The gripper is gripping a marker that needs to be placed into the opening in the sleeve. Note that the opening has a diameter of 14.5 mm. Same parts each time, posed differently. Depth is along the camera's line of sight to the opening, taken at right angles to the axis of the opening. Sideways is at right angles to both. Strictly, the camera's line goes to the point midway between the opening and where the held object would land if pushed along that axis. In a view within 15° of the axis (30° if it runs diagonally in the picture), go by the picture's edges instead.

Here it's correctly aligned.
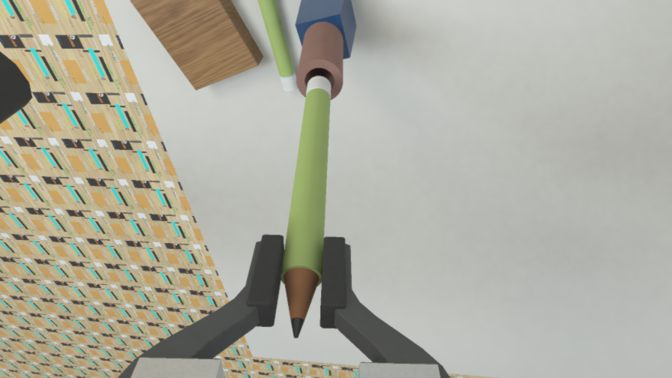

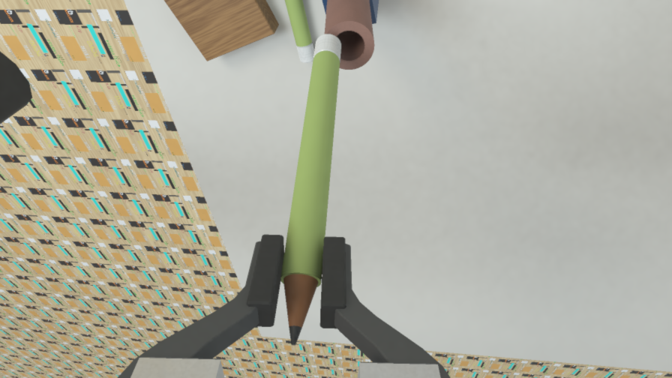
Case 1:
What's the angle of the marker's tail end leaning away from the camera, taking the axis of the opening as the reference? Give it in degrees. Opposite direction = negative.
+10

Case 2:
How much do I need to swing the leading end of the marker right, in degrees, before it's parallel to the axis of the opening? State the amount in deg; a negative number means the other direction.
-2

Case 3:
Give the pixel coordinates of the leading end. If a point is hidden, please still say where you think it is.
[328, 44]

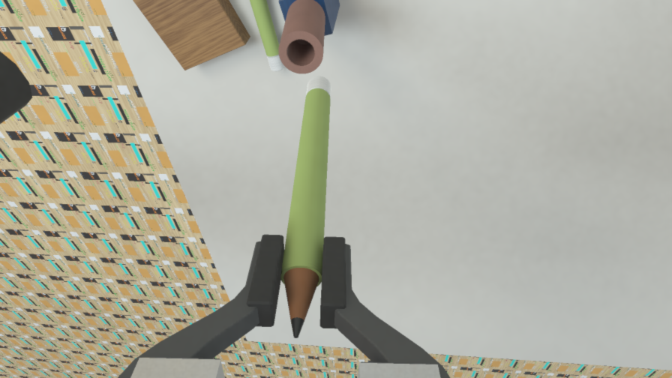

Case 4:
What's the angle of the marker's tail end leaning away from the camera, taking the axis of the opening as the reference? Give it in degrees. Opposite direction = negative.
-1

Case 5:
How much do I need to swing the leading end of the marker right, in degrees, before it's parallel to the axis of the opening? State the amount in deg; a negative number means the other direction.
-1

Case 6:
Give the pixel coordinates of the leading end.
[319, 86]

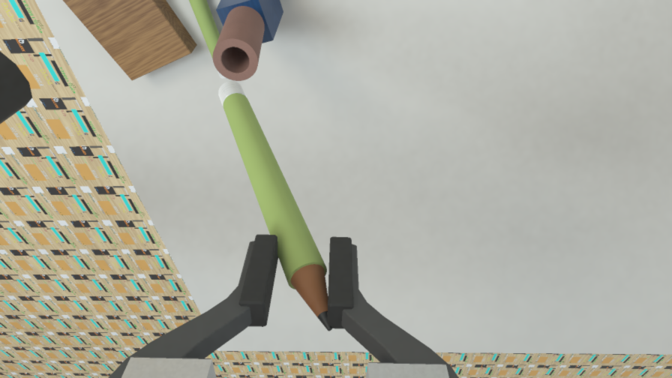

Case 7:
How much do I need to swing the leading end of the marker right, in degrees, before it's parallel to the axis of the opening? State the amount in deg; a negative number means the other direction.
+17

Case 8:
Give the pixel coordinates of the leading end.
[230, 91]

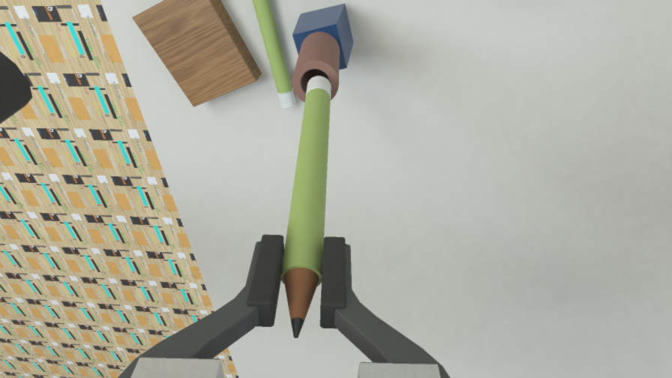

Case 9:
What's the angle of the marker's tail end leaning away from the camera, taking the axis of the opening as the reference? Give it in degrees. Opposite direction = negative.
+6

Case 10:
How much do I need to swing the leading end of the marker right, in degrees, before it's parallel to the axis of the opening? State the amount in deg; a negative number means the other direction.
+1

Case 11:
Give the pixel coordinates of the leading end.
[319, 86]

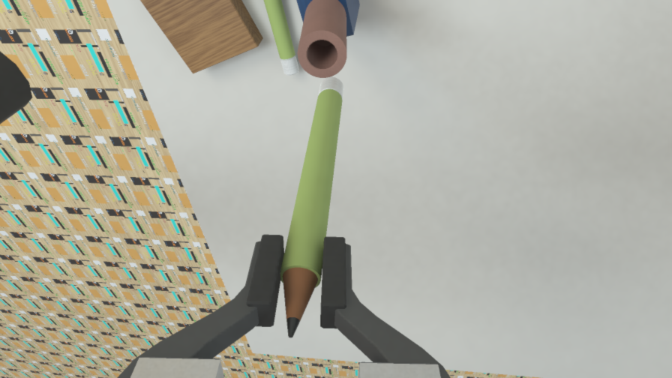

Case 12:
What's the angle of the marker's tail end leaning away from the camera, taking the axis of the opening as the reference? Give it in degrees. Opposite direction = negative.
0

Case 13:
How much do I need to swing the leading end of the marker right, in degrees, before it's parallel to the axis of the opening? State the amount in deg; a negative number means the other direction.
-3

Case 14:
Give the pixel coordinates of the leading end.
[332, 87]

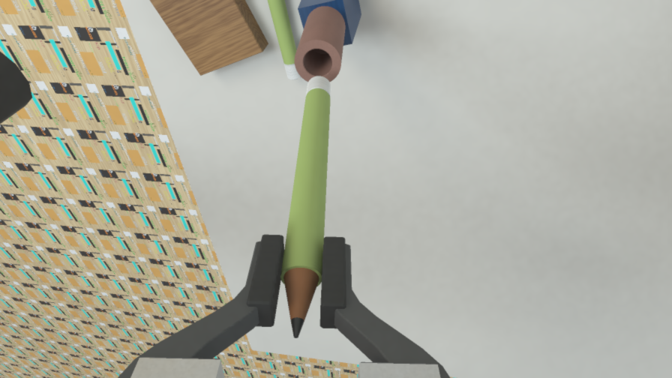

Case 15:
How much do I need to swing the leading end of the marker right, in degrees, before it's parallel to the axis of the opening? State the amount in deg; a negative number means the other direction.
+3

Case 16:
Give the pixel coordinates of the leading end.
[319, 86]
